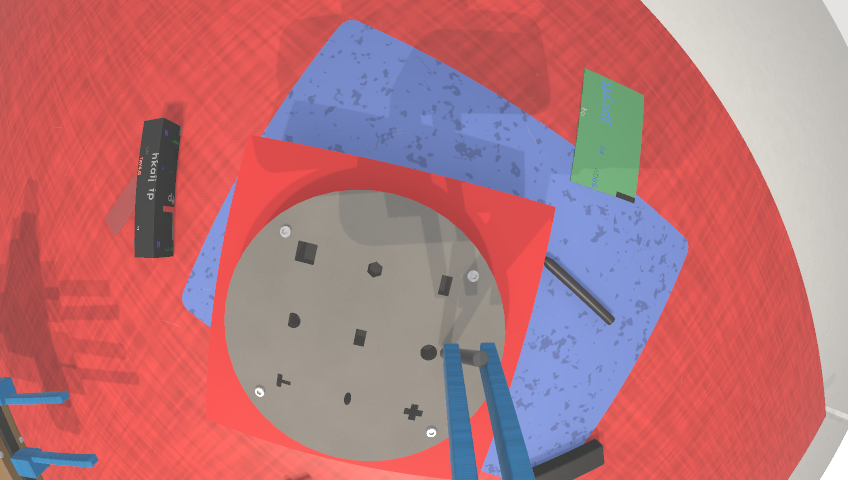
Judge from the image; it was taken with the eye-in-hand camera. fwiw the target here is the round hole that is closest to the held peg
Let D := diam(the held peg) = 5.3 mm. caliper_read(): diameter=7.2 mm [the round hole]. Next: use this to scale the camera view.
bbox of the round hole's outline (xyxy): [420, 344, 437, 360]
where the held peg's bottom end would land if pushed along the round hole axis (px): [444, 350]
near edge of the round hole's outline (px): [426, 345]

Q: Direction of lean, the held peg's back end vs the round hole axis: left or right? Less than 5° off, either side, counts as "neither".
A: right

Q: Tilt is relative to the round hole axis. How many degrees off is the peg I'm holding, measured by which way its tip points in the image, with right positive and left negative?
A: -14°
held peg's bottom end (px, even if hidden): [445, 353]
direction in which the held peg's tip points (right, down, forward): [-0.23, 0.26, 0.94]

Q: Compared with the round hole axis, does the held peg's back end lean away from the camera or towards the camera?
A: towards

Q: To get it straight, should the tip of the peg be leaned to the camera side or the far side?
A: Lean it 12° to the camera side.

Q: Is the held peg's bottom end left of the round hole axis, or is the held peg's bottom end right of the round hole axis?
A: right

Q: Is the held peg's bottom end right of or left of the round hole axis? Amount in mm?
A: right, 7 mm
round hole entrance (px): [428, 352]
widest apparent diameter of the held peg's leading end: 10 px
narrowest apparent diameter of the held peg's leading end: 10 px
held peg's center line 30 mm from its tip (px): [471, 357]
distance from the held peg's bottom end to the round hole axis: 7 mm
